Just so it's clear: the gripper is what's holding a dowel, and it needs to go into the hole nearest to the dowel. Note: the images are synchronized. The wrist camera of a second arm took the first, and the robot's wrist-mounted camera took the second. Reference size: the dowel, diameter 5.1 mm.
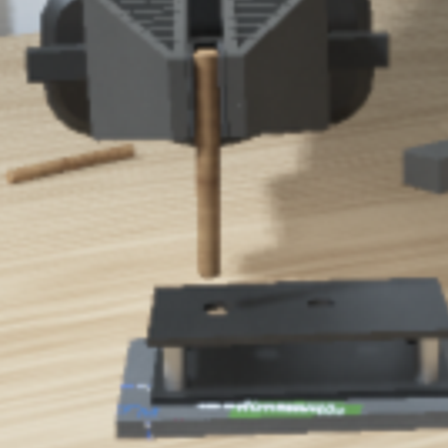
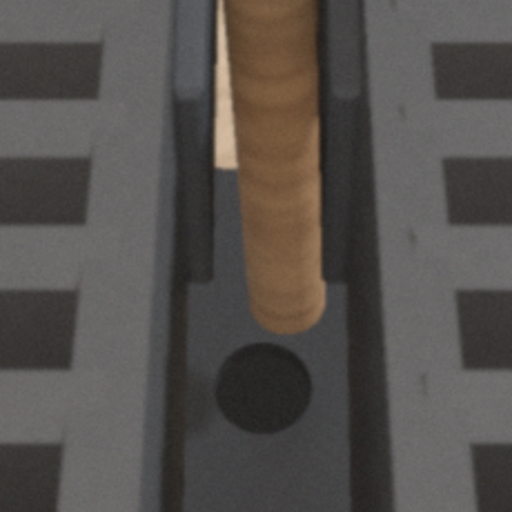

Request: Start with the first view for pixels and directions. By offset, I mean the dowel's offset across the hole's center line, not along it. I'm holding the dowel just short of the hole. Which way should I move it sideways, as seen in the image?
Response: Right.
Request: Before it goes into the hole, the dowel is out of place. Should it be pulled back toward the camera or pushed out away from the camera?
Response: Pushed out
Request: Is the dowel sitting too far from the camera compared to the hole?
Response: No
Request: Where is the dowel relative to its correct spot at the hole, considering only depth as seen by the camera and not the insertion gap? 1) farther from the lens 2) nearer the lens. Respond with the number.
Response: 2
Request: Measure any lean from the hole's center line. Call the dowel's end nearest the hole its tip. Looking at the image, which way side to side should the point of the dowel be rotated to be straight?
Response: Right
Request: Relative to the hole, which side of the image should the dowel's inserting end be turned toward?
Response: Right
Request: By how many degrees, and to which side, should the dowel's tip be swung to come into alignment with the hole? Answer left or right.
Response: 2 degrees, right
